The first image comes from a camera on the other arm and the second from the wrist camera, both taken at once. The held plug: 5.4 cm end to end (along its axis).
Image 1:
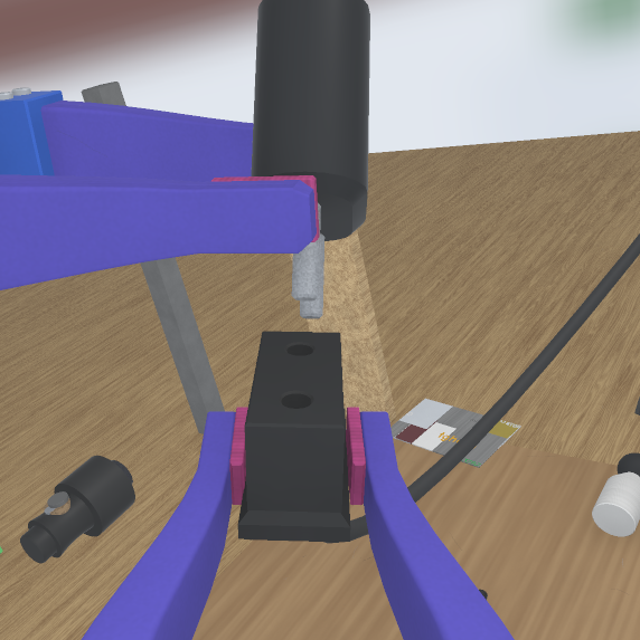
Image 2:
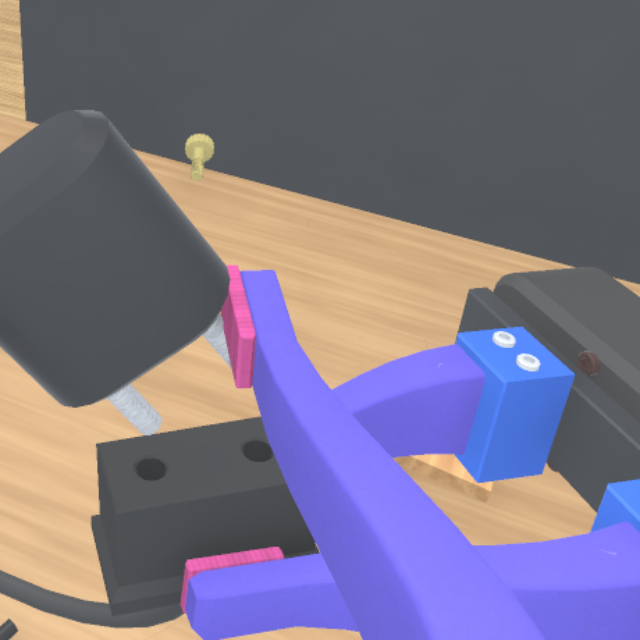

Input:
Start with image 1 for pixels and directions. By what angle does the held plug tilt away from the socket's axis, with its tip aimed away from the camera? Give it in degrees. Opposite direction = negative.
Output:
-33
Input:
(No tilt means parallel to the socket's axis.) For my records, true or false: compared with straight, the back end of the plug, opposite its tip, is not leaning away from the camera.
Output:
False
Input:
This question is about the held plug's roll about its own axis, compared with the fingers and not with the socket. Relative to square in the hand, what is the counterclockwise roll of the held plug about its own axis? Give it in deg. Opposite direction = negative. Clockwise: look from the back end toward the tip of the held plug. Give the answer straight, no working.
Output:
9
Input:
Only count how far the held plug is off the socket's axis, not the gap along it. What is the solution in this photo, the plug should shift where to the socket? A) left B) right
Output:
A
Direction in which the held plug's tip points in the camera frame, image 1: [-0.03, 0.99, -0.16]
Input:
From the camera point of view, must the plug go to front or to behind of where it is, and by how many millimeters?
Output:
To front, 0.6 mm
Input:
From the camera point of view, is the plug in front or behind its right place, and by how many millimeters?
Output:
Behind, 0.6 mm
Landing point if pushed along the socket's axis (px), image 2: (198, 452)
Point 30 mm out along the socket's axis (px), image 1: (299, 212)
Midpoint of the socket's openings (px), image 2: (204, 458)
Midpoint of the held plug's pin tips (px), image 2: (198, 395)
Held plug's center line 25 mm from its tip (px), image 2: (114, 303)
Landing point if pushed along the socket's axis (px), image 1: (307, 370)
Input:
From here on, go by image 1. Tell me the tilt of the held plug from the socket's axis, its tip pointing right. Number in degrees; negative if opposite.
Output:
-1
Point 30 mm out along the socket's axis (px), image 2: (206, 313)
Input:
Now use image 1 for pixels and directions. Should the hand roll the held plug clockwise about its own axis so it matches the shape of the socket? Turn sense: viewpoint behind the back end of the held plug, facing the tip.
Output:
No
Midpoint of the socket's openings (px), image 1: (298, 372)
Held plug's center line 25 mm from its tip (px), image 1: (312, 173)
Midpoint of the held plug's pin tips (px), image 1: (308, 309)
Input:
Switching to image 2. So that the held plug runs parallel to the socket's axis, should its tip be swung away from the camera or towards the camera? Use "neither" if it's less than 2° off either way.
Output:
Towards
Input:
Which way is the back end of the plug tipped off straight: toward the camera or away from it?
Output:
The back end is tipped toward the camera.
